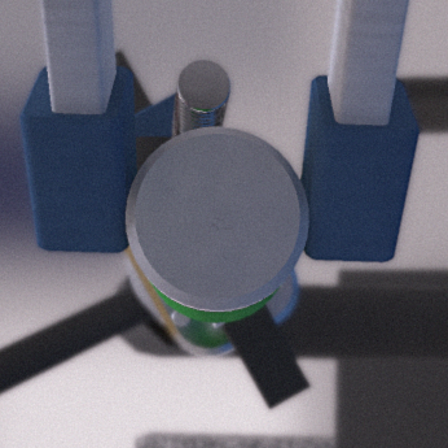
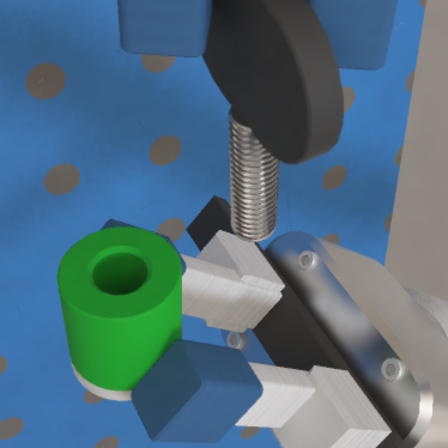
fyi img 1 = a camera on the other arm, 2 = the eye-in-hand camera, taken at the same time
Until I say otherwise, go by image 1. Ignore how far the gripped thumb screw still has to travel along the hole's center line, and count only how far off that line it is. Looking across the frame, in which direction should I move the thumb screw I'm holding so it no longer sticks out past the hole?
To the right.

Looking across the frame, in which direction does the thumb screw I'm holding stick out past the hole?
To the left.

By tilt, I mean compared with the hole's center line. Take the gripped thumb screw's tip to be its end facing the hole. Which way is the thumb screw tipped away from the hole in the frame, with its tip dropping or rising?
rising

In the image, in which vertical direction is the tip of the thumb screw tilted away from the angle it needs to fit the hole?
Up

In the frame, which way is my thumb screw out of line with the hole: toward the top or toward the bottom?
top

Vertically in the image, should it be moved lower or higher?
Lower

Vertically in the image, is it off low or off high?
High

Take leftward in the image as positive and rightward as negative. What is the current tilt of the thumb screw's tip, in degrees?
-4°
